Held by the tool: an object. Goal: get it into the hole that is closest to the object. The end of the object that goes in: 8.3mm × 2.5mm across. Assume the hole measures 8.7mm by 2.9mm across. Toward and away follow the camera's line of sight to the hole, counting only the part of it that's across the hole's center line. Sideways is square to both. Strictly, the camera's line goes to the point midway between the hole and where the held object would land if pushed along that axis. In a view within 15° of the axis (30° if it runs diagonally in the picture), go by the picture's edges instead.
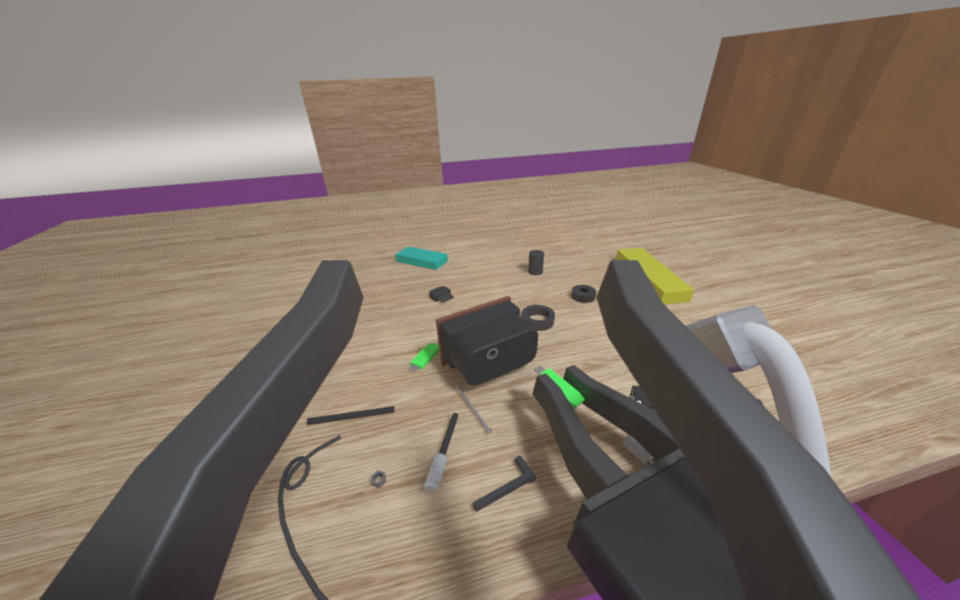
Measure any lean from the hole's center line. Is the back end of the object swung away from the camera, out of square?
Yes
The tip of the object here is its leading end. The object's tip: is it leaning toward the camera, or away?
toward
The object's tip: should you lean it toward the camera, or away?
away
